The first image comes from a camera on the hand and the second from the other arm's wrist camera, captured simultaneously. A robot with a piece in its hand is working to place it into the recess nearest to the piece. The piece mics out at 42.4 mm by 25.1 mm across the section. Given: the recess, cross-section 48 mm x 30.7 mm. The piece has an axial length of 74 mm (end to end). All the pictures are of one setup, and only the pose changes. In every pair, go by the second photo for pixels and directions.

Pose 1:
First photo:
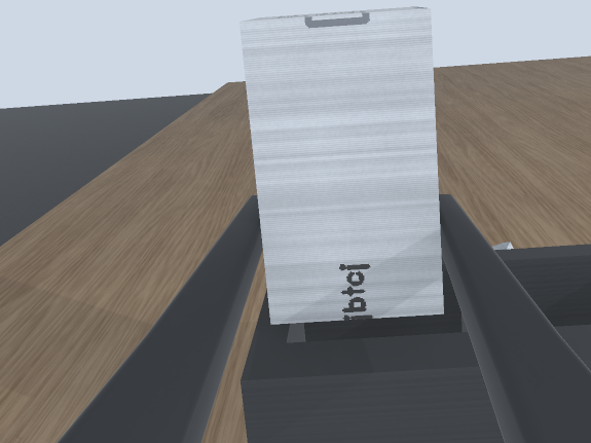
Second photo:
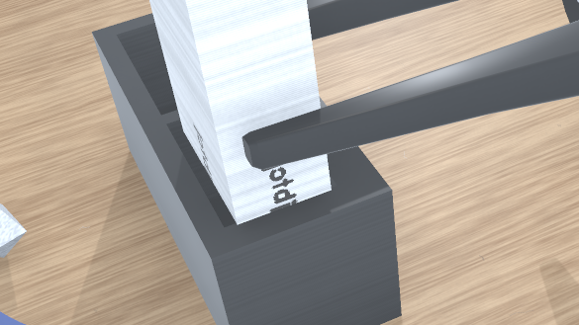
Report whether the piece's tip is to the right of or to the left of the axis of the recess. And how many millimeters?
right, 1 mm
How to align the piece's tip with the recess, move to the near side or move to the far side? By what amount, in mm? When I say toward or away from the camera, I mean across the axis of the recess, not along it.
far side, 7 mm
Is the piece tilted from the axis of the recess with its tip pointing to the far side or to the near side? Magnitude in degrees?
near side, 0.1 degrees
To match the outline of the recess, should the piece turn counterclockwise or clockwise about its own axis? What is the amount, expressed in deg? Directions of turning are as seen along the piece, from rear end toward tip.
0.0 degrees
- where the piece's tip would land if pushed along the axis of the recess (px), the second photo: (256, 168)

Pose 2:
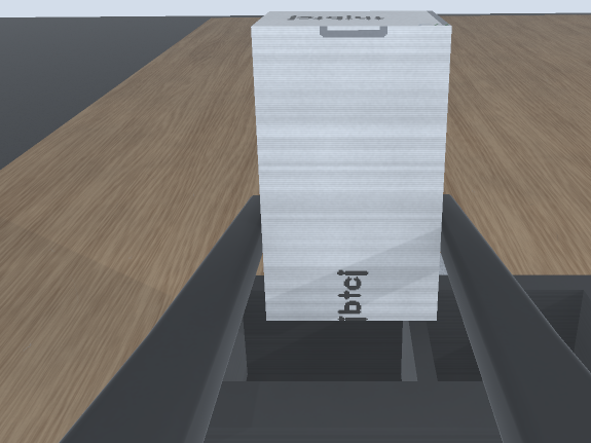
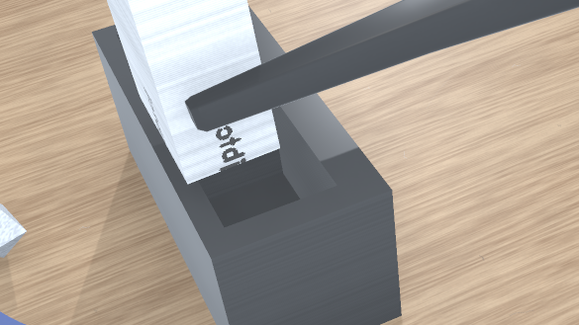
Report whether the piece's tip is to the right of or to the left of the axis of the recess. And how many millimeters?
left, 9 mm
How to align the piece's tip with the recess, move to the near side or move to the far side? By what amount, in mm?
near side, 7 mm
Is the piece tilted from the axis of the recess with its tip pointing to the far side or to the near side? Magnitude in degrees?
far side, 0.3 degrees
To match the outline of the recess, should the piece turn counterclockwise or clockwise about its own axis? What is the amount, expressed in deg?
0.0 degrees
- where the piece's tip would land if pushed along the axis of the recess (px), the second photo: (212, 144)
